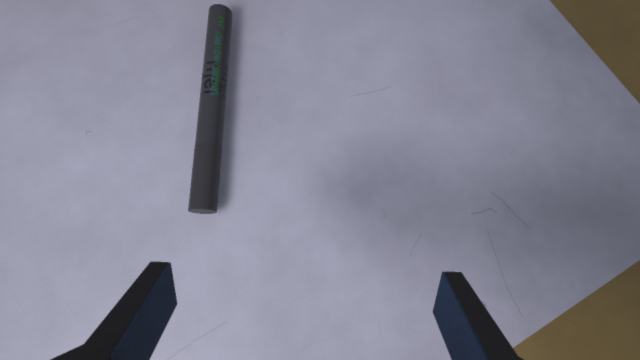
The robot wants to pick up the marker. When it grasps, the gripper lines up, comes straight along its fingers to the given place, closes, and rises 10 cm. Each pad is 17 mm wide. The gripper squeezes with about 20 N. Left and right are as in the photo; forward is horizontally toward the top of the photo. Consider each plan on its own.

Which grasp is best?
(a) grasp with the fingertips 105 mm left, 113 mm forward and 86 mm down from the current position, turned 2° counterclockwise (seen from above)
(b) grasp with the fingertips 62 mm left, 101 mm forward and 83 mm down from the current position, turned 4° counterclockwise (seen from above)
(b)

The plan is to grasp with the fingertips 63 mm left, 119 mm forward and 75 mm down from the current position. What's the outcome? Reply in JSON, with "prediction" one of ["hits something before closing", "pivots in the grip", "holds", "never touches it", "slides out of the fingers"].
{"prediction": "slides out of the fingers"}

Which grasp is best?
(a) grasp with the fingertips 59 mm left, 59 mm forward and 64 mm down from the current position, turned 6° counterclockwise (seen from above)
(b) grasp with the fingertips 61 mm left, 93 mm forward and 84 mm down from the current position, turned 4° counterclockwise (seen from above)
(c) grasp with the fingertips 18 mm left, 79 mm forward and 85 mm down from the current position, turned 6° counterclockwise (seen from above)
(b)

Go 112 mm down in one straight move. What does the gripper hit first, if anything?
The table

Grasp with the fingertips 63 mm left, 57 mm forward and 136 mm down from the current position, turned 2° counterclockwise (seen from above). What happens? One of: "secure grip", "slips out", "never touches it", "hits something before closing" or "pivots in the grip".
hits something before closing

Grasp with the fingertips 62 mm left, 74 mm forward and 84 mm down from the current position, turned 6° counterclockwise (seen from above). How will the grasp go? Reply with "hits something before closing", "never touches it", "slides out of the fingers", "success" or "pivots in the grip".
success

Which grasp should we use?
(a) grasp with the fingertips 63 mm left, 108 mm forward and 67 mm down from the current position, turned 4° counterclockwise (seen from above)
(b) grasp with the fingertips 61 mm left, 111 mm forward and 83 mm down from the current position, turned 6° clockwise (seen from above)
(b)
